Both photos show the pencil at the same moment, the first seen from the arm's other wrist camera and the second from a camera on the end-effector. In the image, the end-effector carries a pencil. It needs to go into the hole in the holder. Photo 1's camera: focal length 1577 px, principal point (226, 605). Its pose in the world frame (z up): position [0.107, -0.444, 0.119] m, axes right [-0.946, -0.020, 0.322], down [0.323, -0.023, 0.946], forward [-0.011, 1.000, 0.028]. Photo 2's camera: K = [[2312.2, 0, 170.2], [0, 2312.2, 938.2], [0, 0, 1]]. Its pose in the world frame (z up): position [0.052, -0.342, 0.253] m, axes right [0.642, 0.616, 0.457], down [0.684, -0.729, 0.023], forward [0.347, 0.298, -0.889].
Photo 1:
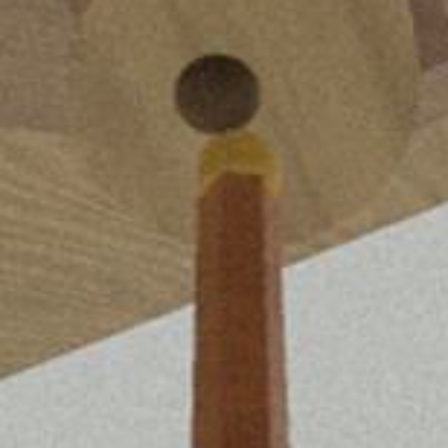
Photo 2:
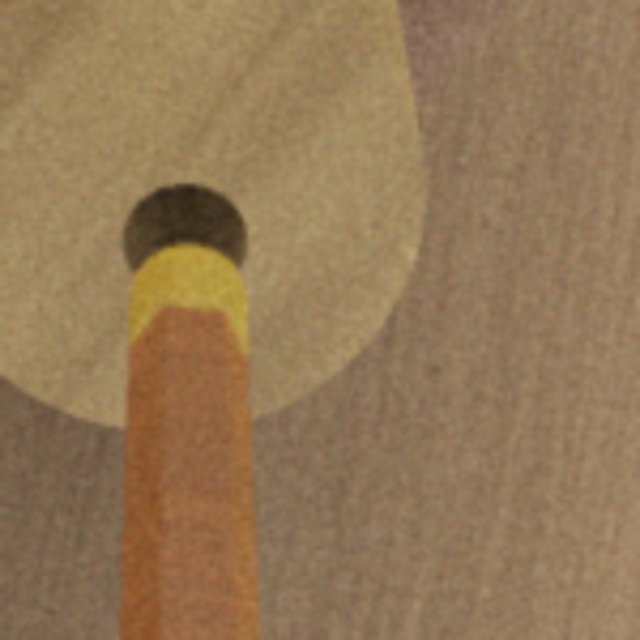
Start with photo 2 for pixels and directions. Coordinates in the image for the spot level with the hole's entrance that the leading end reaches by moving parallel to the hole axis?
(187, 210)
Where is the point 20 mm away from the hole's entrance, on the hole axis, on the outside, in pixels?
(185, 355)
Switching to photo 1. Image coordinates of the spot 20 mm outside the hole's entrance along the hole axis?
(216, 171)
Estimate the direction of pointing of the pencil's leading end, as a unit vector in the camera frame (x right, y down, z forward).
[0.00, -0.70, 0.71]
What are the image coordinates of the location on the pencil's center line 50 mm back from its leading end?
(240, 400)
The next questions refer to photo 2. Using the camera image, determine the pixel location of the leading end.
(188, 293)
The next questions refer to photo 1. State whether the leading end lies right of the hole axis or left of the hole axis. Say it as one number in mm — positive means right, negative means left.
2.7
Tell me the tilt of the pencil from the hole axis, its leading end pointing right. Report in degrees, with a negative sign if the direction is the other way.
0
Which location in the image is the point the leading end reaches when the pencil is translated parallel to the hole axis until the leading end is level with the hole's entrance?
(237, 107)
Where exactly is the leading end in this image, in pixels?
(238, 163)
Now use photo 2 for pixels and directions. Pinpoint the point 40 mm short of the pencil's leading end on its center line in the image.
(189, 562)
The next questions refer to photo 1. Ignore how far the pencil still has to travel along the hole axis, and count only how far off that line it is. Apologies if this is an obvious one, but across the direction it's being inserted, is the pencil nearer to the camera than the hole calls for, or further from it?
further
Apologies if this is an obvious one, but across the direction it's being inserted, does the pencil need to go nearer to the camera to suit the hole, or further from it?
nearer
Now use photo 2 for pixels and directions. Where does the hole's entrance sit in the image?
(184, 242)
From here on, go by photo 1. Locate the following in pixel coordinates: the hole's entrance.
(217, 95)
